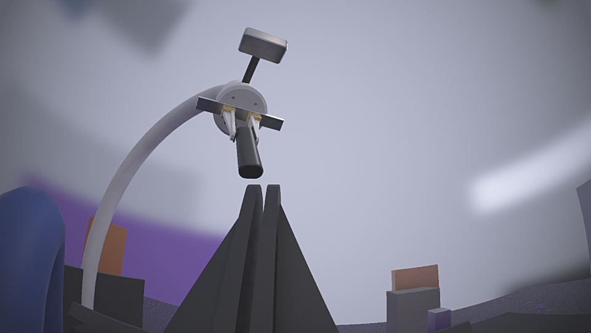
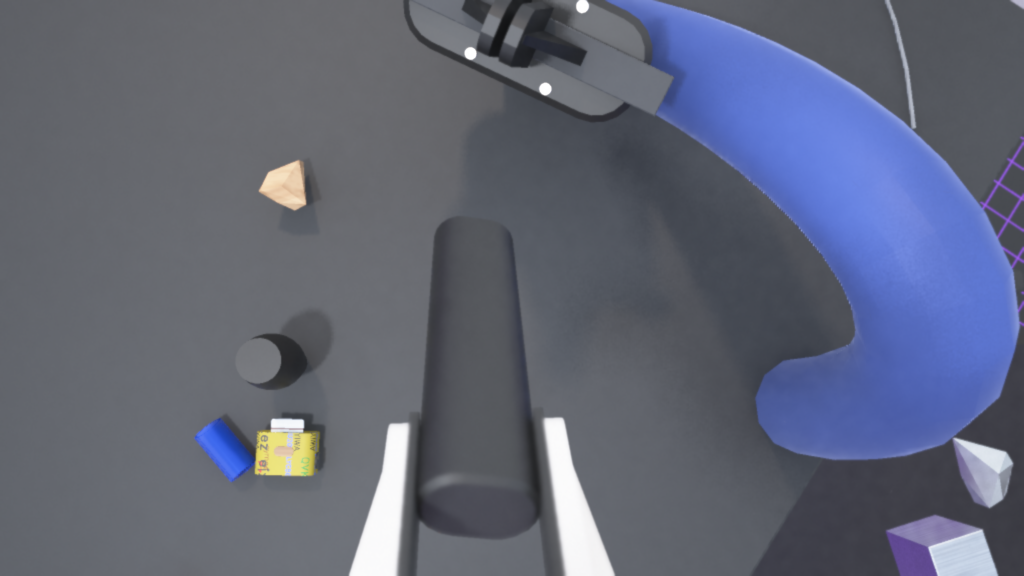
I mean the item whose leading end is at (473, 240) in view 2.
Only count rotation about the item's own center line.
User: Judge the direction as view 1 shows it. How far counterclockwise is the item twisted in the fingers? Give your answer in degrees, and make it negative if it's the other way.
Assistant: 11

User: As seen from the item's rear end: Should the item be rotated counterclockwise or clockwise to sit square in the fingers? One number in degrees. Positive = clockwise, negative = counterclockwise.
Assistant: -11

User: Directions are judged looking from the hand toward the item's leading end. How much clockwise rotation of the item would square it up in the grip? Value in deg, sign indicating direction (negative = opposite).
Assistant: -11
